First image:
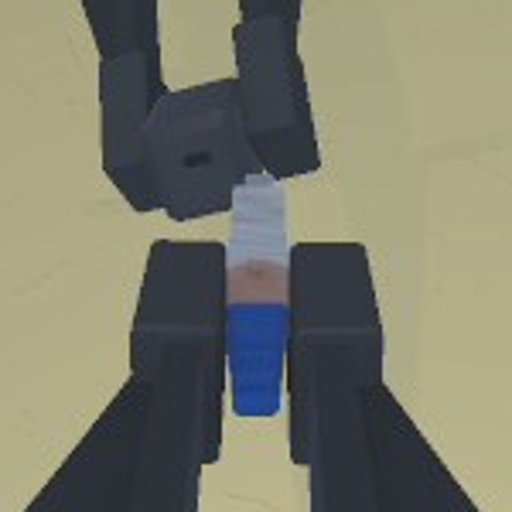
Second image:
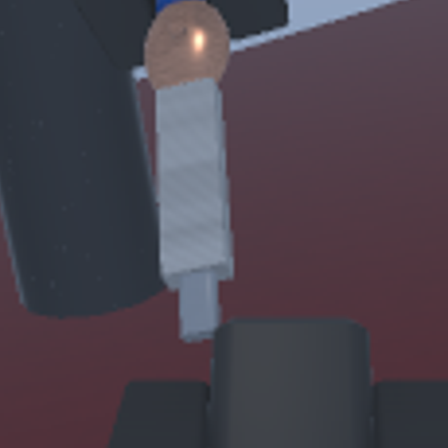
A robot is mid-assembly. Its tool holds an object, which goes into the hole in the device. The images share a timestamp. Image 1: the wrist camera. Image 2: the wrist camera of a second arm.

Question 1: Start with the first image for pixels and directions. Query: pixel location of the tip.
(259, 178)

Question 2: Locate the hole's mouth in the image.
(197, 160)

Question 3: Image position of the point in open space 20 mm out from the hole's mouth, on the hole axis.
(176, 221)

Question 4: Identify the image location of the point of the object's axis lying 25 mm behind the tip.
(258, 252)

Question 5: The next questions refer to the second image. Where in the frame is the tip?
(200, 335)

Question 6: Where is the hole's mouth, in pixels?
(285, 340)

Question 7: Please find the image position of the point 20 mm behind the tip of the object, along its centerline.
(192, 167)

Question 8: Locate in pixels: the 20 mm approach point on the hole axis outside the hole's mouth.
(286, 169)

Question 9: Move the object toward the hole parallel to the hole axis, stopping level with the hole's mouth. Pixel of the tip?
(199, 360)

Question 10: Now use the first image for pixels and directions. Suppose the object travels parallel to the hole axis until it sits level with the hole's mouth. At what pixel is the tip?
(260, 170)

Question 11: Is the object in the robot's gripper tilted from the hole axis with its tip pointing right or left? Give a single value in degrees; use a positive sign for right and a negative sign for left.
-3

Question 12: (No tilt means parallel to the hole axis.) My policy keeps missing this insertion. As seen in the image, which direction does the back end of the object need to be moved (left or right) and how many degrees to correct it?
Left, 3 degrees

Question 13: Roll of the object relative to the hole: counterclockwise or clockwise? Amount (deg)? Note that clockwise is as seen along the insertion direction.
Unclear from this view: somewhere between 43 degrees clockwise and 12 degrees clockwise. A closer look or another angle would help.

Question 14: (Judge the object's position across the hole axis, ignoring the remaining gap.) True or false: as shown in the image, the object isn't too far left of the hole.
True

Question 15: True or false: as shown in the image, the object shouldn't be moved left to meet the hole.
False

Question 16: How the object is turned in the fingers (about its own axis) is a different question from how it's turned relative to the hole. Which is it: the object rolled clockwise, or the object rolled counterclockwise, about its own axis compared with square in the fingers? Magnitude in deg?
Unclear from this view: probably between 17 degrees clockwise and 15 degrees counterclockwise. I'd look again from closer, or from another side.

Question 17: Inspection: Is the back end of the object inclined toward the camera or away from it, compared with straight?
The back end is inclined 4° toward the camera.
